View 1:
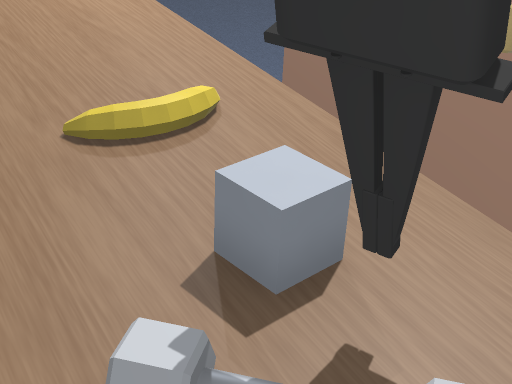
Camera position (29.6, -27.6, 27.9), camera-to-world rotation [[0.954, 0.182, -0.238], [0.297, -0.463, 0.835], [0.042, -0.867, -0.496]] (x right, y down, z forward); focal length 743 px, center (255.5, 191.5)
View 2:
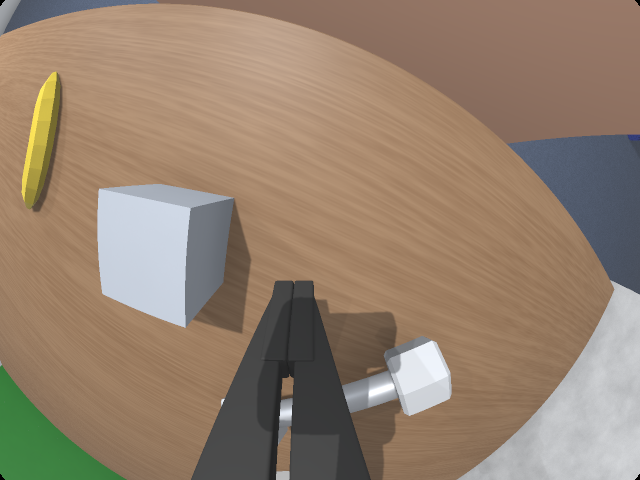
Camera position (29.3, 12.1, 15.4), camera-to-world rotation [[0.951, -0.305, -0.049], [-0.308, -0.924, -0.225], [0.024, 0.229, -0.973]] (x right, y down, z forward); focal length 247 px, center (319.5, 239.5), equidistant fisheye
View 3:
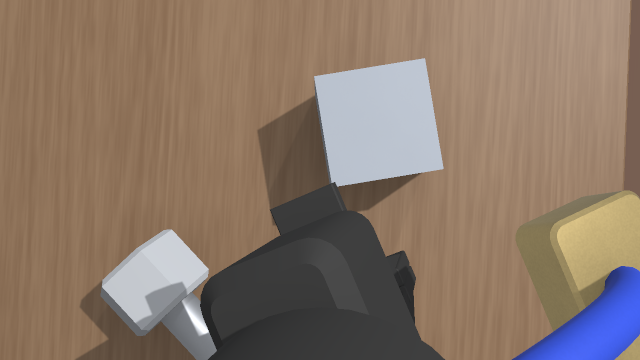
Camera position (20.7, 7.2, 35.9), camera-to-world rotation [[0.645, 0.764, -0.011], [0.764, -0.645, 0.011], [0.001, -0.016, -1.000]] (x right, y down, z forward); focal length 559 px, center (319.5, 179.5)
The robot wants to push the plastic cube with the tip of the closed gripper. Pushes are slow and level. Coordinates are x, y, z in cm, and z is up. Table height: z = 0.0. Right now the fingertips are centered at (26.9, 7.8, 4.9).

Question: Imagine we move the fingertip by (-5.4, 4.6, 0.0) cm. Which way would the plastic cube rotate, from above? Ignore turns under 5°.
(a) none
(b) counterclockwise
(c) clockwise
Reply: b

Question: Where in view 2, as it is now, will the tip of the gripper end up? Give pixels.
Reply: (165, 235)

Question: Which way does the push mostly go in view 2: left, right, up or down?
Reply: left

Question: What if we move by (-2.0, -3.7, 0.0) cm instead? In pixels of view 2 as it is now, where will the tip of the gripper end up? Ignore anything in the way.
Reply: (283, 357)

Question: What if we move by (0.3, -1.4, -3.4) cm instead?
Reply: (311, 285)

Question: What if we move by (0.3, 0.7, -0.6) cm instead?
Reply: (295, 271)

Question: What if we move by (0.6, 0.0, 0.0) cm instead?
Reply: (307, 286)
